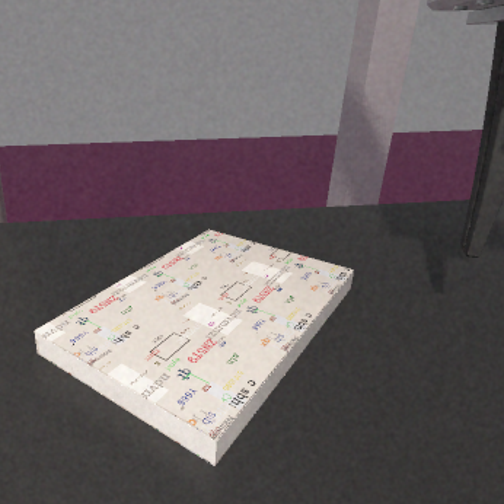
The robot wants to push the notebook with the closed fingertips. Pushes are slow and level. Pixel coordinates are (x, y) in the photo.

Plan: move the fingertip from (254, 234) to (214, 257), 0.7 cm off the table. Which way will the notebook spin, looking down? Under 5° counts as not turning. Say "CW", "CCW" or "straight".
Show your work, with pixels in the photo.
In the photo, it goes mostly left.
The center of mass is at (210, 307).
The push's line passes above the center of mass.
Pushing left, above the center of mass, turns it counterclockwise.
Answer: CCW
